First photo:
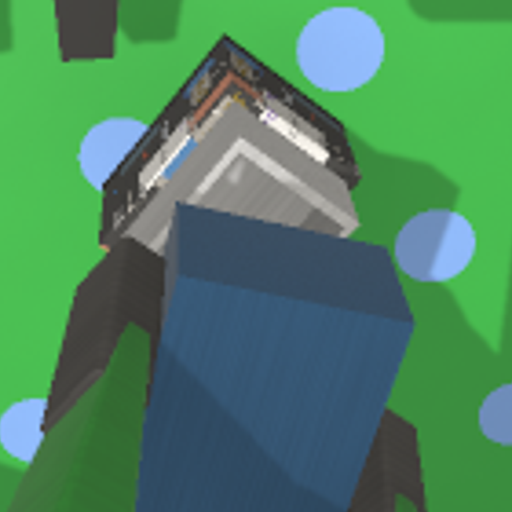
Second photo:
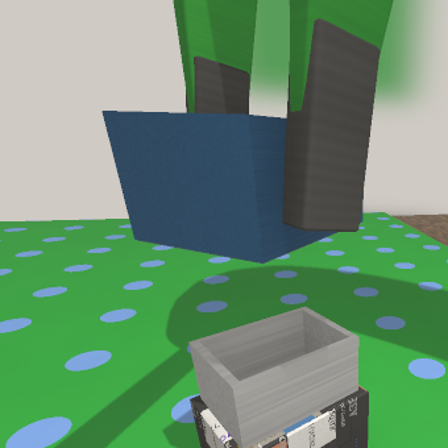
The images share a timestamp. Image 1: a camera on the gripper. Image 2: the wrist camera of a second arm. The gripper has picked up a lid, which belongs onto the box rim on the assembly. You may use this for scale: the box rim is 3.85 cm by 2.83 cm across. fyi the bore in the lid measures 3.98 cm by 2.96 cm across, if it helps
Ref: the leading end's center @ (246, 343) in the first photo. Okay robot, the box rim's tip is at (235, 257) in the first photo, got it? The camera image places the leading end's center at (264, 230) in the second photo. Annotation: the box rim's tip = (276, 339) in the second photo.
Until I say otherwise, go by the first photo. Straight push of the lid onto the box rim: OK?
No. Turn the lid 24° clockwise, as seen from its tail end. Then push it straight on.
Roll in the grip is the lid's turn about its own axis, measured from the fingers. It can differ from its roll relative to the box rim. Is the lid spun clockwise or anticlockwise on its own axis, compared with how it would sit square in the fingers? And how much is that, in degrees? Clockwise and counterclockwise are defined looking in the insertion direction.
24° anticlockwise
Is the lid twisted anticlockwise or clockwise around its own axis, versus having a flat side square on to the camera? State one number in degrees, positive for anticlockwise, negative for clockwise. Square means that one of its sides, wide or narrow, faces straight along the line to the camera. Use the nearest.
-21
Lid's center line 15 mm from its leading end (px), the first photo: (252, 394)
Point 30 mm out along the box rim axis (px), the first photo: (245, 339)
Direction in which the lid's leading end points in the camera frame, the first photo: [-0.07, -0.43, 0.90]
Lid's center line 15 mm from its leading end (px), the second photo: (258, 166)
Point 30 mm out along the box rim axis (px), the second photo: (266, 236)
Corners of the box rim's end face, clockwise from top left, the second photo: (188, 342), (305, 306), (358, 336), (232, 388)
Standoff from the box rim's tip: 31.5 mm
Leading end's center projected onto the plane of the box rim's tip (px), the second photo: (275, 339)
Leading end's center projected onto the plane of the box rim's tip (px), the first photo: (236, 256)
